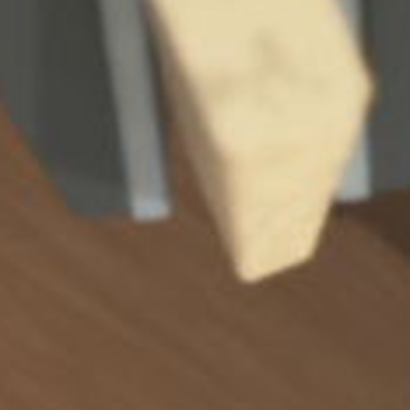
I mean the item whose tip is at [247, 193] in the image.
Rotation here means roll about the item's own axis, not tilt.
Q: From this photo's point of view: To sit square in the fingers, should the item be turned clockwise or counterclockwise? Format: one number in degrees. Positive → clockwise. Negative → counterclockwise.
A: 17
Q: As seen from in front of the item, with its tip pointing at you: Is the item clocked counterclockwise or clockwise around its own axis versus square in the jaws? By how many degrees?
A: clockwise, 17°
